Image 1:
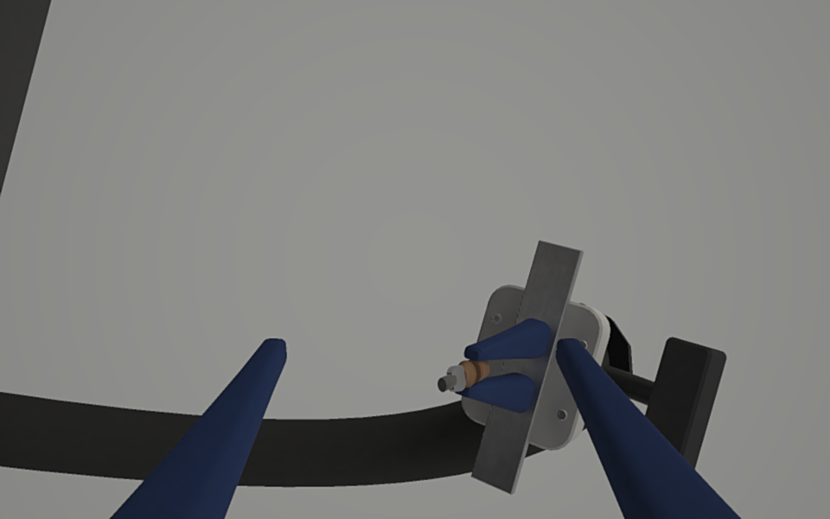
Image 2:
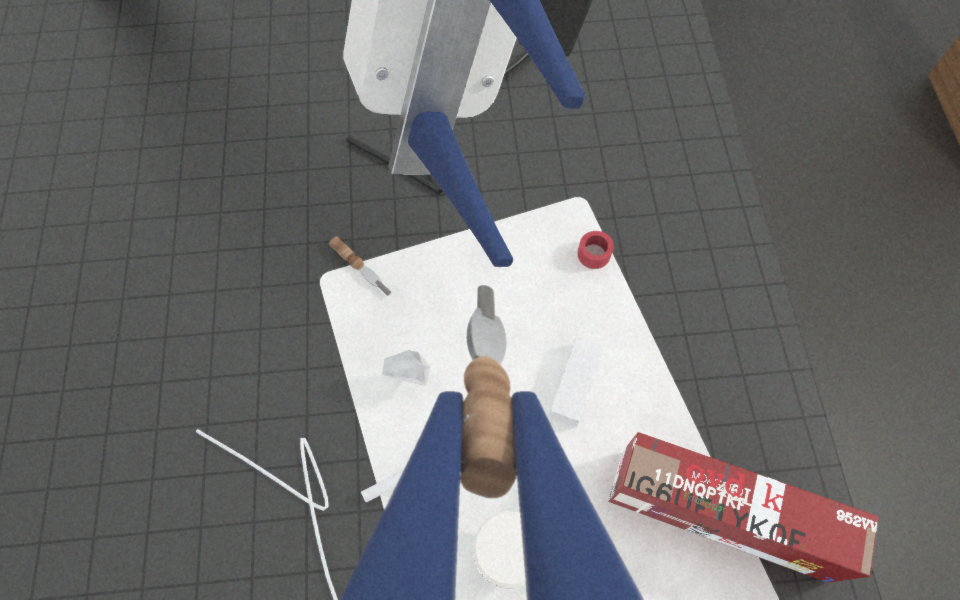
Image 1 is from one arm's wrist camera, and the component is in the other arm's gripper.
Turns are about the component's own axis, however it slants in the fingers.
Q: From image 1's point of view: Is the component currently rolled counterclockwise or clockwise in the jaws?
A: Counterclockwise
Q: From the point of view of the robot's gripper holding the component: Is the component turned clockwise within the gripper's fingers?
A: Yes
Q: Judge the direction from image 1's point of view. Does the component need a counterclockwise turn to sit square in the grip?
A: No
